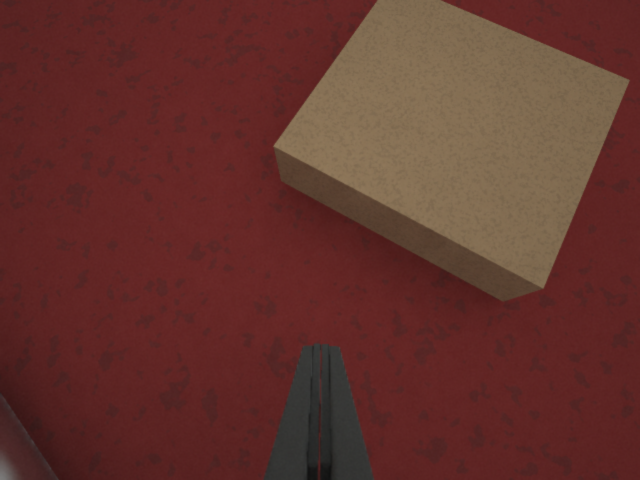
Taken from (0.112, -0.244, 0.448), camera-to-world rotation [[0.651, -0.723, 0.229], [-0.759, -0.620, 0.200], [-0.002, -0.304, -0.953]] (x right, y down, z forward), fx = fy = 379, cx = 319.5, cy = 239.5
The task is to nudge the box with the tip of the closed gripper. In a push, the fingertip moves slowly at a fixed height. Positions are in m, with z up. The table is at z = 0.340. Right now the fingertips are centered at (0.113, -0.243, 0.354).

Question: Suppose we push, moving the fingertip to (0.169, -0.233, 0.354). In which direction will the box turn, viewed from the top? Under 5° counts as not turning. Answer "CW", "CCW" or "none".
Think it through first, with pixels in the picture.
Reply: The push goes from (321, 356) to (423, 169).
In the picture, it goes mostly up.
The center of mass is at (445, 133). Projected to the push's height, it's at (449, 126).
The push's line passes through the center of mass.
Pushing up, through the center of mass, slides it with almost no turn.
Answer: none
